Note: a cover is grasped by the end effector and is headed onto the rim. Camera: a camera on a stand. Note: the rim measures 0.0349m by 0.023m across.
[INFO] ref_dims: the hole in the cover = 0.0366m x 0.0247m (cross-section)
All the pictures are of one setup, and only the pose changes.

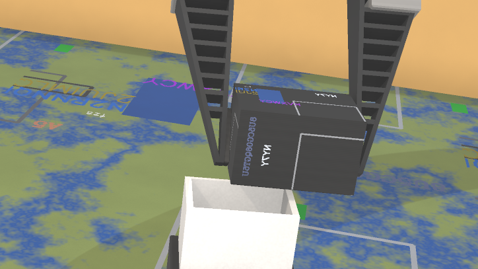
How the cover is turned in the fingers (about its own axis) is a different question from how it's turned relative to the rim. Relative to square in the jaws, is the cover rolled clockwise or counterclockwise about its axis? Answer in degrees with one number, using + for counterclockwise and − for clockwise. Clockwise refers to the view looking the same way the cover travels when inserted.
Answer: 0

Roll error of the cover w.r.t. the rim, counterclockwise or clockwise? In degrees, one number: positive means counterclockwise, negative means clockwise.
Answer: 0

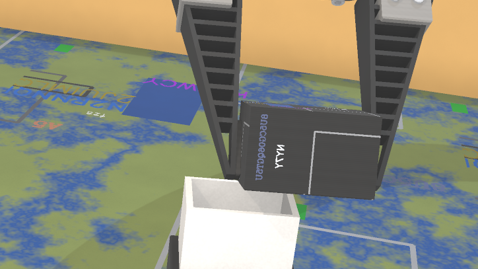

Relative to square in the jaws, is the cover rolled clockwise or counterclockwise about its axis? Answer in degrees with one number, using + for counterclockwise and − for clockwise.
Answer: 0

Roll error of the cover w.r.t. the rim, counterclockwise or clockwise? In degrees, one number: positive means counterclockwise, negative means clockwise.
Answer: 0

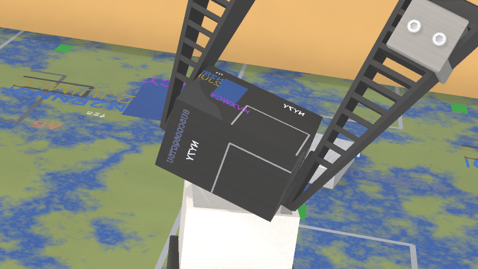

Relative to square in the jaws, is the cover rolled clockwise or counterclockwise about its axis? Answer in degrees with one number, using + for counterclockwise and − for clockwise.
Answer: 11

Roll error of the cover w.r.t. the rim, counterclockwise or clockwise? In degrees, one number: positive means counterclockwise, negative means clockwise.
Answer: -23
